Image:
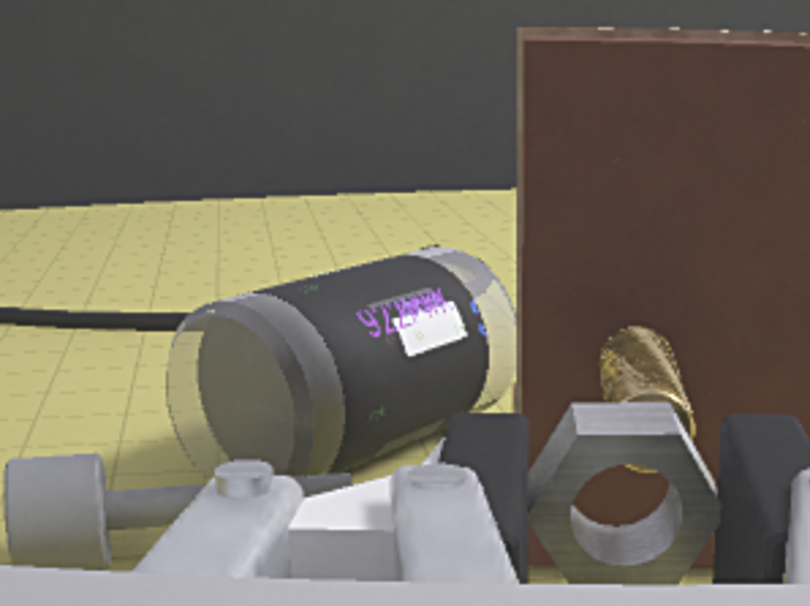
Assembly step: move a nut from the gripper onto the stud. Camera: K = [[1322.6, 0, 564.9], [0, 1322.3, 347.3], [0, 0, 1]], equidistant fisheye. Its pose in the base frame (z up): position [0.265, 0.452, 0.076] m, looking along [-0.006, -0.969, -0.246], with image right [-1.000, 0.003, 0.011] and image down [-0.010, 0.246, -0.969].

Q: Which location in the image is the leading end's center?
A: (618, 479)
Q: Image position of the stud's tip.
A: (651, 432)
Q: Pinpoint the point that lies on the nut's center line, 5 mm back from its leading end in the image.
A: (623, 500)
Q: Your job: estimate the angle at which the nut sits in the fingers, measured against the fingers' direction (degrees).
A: 4.5
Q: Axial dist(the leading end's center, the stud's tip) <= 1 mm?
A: No
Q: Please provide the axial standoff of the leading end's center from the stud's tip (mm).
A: 17
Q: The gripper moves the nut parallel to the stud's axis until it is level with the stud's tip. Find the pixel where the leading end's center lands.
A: (611, 425)
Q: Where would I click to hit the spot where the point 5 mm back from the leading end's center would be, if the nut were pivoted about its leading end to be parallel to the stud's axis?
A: (620, 497)
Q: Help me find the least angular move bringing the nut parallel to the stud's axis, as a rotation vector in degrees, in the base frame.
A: [3, 0, -3]
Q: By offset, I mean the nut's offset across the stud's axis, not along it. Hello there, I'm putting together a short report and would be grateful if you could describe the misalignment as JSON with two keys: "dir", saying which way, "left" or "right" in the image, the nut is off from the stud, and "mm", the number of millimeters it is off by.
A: {"dir": "left", "mm": 4}
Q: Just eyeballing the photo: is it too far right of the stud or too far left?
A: It's too far left.
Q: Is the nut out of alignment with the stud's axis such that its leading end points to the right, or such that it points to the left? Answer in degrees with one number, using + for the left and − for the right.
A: 2.4
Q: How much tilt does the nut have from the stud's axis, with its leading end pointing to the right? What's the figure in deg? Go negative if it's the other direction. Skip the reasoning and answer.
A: -2.4
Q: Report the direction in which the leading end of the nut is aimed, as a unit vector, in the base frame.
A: [0.05, -1.00, 0.06]
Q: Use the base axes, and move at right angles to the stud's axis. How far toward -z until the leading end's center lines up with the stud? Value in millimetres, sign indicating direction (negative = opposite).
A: 1
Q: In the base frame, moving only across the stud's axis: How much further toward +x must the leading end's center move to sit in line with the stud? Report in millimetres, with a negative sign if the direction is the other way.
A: -4
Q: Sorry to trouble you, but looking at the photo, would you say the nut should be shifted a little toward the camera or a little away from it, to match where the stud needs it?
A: away
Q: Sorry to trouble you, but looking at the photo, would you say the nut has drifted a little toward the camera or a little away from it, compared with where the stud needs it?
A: toward
